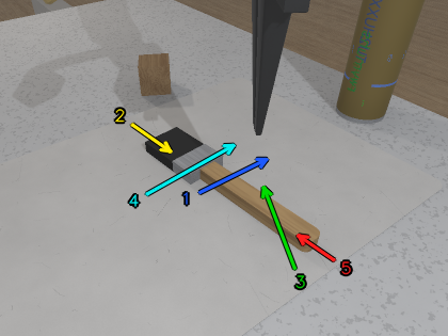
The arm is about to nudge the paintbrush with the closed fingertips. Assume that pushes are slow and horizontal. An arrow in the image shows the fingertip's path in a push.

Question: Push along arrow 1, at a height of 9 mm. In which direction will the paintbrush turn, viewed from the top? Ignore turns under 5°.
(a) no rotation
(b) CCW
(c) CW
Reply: b

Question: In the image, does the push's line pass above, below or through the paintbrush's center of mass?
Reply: Below it

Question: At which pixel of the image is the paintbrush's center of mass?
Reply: (211, 173)

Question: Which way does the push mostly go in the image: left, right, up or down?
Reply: right

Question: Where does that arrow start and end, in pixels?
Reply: From (199, 192) to (266, 159)
